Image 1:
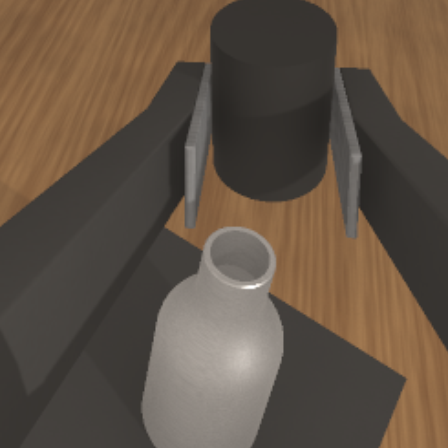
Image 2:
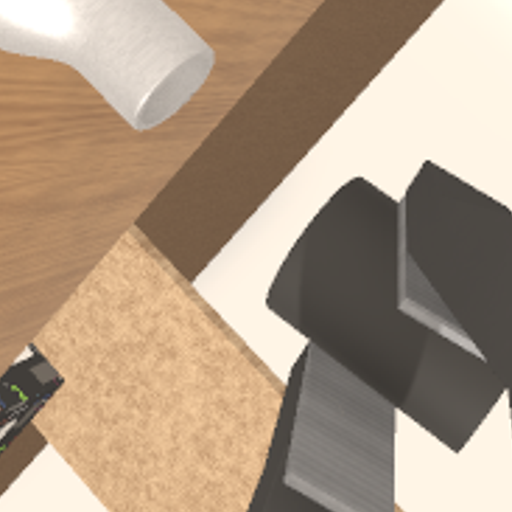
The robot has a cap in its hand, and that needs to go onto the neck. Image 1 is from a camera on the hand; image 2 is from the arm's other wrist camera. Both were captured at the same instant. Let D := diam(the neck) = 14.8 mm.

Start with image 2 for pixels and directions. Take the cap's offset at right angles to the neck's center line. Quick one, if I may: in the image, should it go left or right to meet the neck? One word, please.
right

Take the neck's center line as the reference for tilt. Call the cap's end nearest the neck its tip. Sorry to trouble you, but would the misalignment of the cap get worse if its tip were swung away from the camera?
Yes

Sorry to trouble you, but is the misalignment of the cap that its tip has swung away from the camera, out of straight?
Yes

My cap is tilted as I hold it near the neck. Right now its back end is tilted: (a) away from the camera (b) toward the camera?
b

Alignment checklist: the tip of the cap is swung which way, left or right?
left

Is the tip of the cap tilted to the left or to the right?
The tip is tilted to the left.
